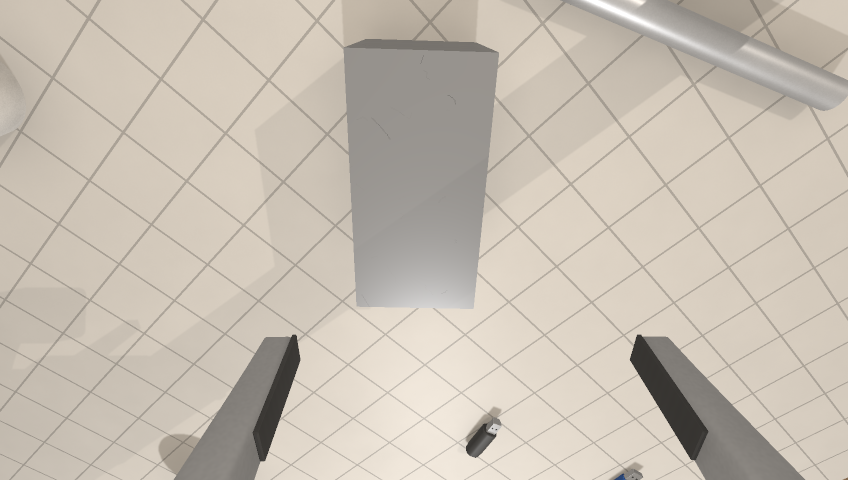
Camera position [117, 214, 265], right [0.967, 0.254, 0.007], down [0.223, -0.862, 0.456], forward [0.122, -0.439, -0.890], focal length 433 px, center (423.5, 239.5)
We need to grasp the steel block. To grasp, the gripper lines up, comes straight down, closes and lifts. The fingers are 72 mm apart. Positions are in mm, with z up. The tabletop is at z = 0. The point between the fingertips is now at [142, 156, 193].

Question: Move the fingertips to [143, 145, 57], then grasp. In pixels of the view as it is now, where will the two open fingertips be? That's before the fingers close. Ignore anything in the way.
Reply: [364, 181] and [506, 181]

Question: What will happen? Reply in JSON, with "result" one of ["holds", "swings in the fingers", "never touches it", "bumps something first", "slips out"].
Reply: {"result": "bumps something first"}
